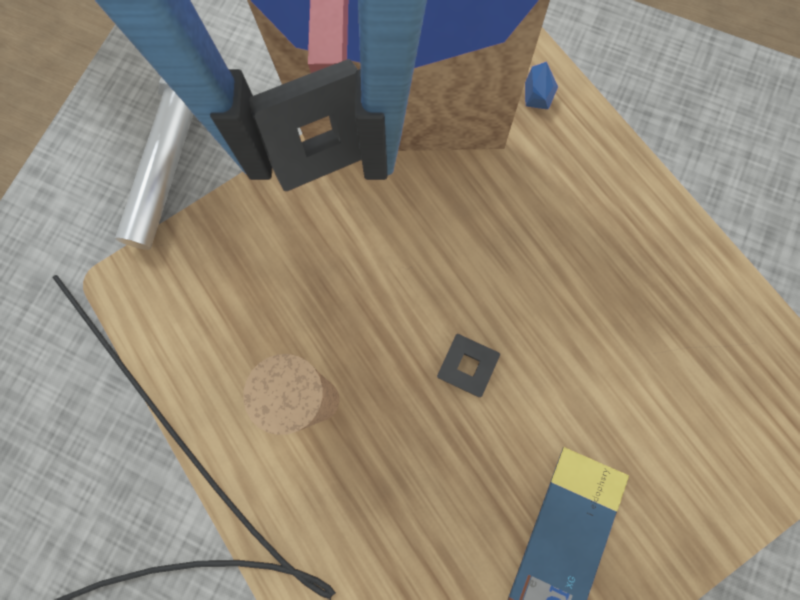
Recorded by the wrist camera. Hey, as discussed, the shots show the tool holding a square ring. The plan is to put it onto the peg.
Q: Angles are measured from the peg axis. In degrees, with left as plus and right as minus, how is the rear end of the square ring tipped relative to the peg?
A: -23°

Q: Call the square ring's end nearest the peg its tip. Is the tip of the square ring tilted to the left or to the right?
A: The tip is tilted to the left.

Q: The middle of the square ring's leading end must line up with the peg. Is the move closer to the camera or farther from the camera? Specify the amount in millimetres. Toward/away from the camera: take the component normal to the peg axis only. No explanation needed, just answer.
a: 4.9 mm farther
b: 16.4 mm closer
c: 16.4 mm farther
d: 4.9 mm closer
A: a

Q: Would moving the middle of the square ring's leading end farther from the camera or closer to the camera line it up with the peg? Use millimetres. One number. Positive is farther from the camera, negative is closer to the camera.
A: 4.9

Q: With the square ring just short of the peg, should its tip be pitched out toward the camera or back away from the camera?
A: Out toward the camera

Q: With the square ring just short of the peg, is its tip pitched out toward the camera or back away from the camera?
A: Back away from the camera

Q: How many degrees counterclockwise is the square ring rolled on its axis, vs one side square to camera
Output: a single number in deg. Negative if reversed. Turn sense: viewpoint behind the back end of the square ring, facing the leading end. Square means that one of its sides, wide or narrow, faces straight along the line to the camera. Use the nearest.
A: -13
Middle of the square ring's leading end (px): (311, 121)
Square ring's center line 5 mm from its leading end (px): (318, 133)
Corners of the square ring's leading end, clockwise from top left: (244, 97), (350, 56), (365, 141), (276, 178)
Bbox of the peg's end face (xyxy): [307, 63, 346, 84]
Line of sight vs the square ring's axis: 42 degrees
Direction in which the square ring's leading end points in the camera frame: [-0.45, -0.76, 0.47]
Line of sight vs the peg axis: 55 degrees
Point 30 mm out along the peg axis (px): (324, 176)
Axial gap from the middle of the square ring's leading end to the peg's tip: 17.6 mm
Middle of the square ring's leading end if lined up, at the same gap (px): (325, 132)
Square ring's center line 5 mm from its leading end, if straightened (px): (310, 139)
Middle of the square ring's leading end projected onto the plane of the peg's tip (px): (313, 61)
